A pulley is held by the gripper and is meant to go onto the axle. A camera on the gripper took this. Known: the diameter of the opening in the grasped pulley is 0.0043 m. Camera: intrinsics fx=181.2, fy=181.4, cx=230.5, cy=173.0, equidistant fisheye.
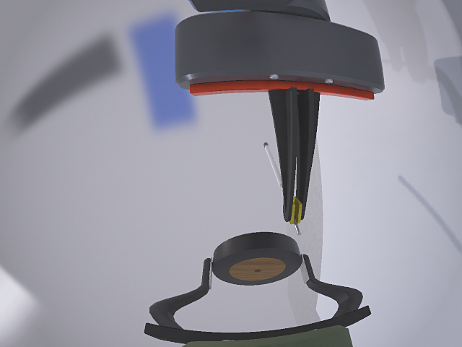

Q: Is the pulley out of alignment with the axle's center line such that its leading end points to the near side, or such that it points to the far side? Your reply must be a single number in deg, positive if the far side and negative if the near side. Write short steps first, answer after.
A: If it were straight, the pulley would be seen about 59° from end-on
It's seen about 61° from end-on
Its tail end leans 61 - 59 = 2° to the far side, so its leading end points to the near side
Answer: -2
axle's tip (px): (299, 234)
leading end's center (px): (256, 255)
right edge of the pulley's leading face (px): (298, 246)
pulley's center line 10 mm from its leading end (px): (257, 269)
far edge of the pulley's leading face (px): (263, 271)
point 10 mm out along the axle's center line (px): (303, 246)
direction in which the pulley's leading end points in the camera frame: [0.00, -0.57, 0.82]
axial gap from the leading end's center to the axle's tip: 9.8 mm
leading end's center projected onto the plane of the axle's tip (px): (254, 243)
